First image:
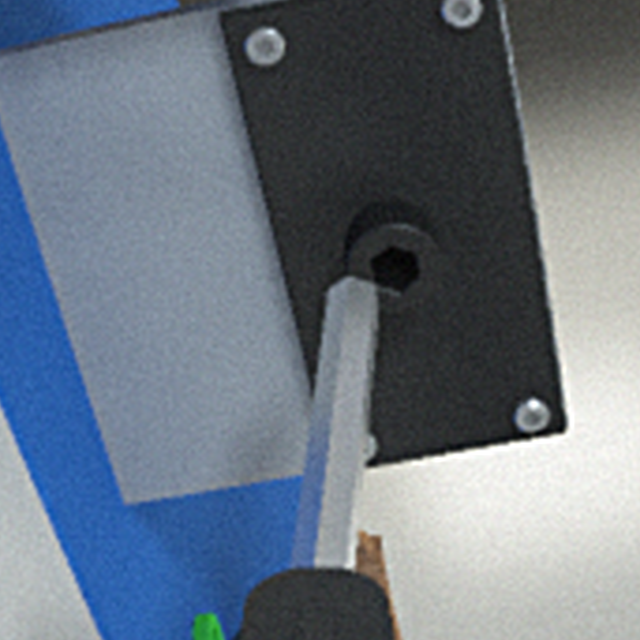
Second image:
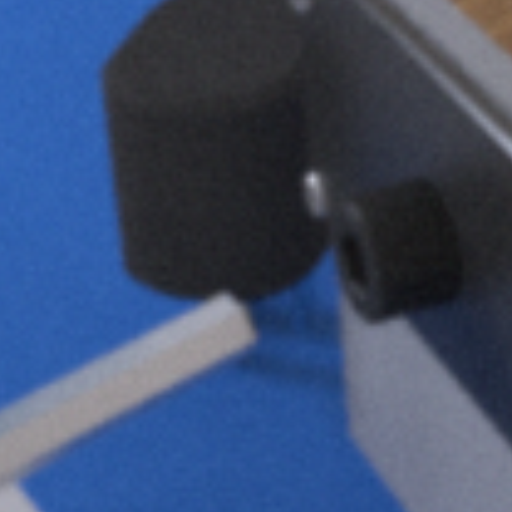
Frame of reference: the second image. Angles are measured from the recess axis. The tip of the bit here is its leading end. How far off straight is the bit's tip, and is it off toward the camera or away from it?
4°, away from the camera

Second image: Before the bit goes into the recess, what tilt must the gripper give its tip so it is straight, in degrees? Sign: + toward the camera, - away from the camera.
+4°

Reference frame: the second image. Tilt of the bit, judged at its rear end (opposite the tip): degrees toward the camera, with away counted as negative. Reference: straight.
4°

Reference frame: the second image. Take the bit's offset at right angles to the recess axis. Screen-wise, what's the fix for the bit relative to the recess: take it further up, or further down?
Take it further up on the screen.

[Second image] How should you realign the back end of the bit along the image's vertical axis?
Tilt it up

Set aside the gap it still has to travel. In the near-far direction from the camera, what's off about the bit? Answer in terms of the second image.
It's too far from the camera.
